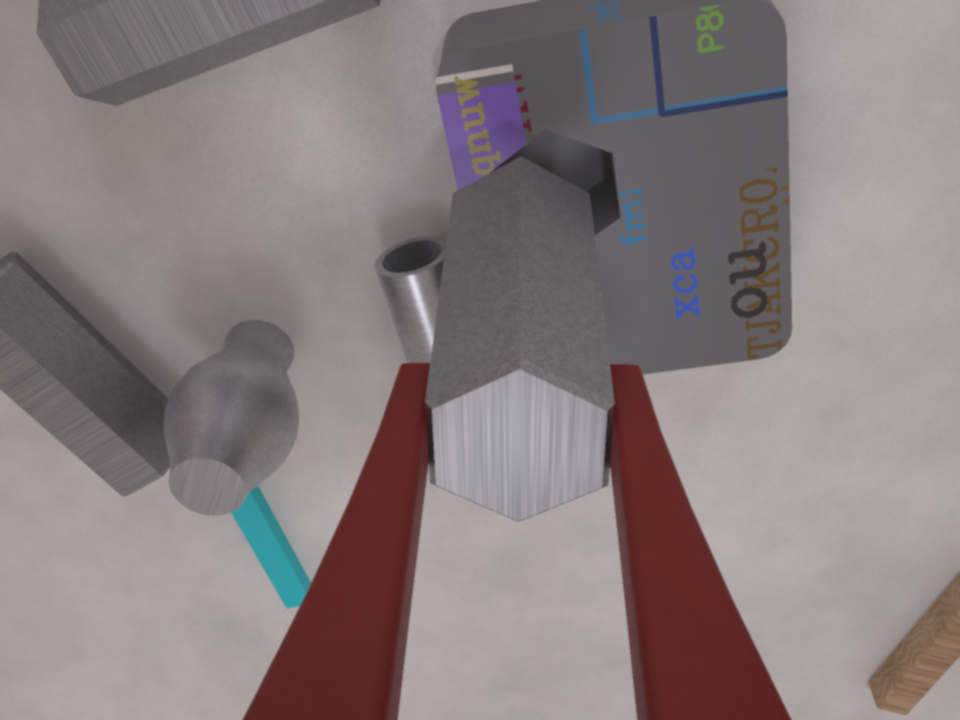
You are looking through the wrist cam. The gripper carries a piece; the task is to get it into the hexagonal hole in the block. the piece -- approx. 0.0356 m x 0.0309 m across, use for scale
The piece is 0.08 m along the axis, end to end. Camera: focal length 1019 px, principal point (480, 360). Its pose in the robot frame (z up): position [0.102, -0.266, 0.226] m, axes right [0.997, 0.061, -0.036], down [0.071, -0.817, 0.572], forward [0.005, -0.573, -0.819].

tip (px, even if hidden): (520, 226)
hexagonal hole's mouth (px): (555, 195)
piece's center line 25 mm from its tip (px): (520, 281)
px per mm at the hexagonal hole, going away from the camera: 3.4
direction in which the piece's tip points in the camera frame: [0.04, -0.57, 0.82]
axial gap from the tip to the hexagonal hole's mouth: 35.3 mm
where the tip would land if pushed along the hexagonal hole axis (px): (521, 163)
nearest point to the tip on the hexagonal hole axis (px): (559, 261)
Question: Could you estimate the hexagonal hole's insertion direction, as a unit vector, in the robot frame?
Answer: [0.00, 0.00, -1.00]
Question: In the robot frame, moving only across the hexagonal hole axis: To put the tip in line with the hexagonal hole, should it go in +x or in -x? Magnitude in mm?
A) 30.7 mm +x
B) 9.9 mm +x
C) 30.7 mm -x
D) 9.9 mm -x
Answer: B
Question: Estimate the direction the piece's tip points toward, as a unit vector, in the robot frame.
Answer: [0.00, 0.00, -1.00]
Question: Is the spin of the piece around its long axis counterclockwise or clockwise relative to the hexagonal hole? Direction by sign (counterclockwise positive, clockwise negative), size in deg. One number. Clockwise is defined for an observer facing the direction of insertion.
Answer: -10
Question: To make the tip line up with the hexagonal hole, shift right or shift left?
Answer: right
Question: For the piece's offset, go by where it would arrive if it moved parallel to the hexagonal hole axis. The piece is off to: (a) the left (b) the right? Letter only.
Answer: a
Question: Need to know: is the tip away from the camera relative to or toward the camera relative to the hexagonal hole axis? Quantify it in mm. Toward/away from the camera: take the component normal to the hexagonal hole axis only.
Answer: 9.6 mm toward
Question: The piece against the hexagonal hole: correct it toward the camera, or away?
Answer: away
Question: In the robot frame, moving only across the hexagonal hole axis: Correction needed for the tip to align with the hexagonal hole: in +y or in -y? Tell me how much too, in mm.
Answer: 8.5 mm -y
